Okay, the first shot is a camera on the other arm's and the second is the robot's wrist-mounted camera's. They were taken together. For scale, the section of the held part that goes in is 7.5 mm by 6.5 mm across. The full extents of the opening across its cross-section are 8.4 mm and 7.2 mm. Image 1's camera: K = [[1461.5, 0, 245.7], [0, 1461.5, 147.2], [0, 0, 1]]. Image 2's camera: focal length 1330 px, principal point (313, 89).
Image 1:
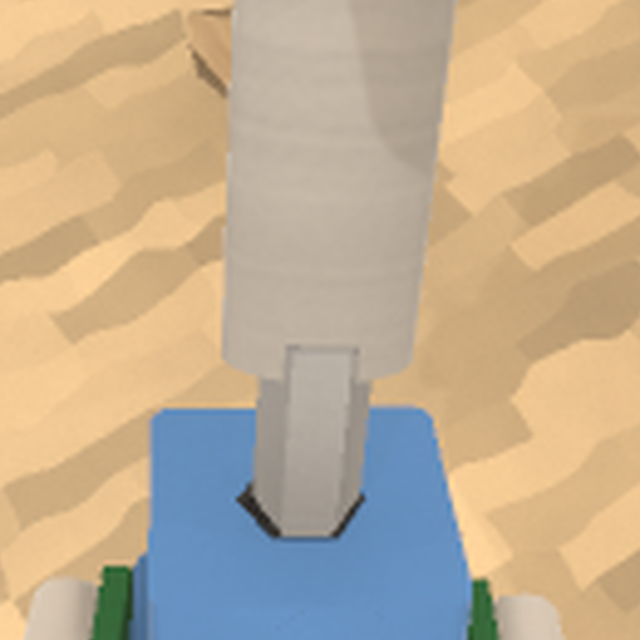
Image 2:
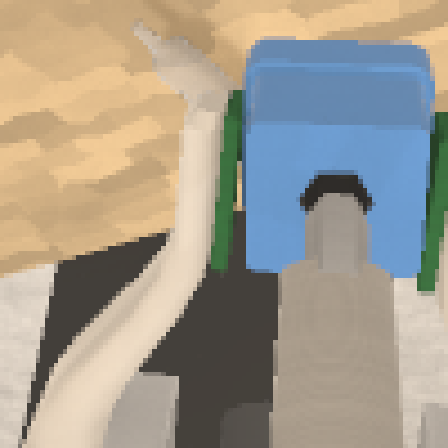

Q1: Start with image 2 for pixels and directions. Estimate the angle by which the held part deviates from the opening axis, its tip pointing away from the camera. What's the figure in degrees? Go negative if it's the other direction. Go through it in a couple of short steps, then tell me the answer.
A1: If it were straight, the held part would be seen about 29° from end-on
It's seen about 32° from end-on
Its back end leans 32 - 29 = 3° farther from the camera, so its tip points closer to the camera
So: -3

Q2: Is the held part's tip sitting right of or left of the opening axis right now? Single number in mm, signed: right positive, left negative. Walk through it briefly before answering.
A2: Tip at (336, 212), opening at (336, 201)
Gap along the axis ≈ 0.3 mm
Pushed straight in, it lands at (336, 211)
Its miss has a component of 0.9 px right
Scale that way ≈ 8.29 px/mm
Offset = 0.9 / 8.29 = 0.1 mm
So: 0.1

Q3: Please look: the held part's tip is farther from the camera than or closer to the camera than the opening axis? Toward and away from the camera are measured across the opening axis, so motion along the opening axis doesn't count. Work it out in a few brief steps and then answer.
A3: Image 2: tip at (336, 212), opening at (336, 201)
Image 1: tip at (304, 508), opening at (301, 499)
Let g be the gap along the axis, d the offset away from image 2's camera, and s the offset to the right in image 2
s ≈ 0.1 mm
In image 2 it looks 1.3 mm out along the axis: 0.47 g + 0.88 d = 1.3
In image 1 it looks -0.6 mm out along the axis: 0.74 g - 0.67 d + 0.11 s = -0.6
Solving: g = 0.3 mm, d = 1.3 mm
So: Farther

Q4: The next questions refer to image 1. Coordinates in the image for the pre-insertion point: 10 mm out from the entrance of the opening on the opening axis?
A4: (307, 387)

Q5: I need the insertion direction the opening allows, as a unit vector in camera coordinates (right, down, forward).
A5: [-0.03, 0.87, 0.48]

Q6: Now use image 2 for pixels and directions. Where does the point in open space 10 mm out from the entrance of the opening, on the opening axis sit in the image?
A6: (335, 243)

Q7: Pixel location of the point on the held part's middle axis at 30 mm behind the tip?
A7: (337, 370)

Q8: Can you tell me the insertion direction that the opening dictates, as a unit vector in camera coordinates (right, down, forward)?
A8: [0.02, -0.40, 0.92]

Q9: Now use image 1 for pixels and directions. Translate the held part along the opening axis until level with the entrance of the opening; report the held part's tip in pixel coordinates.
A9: (304, 511)

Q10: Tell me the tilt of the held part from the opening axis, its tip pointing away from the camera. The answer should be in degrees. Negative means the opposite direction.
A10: 3

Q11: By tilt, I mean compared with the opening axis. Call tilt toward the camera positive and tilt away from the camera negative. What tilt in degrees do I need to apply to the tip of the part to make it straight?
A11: +3°
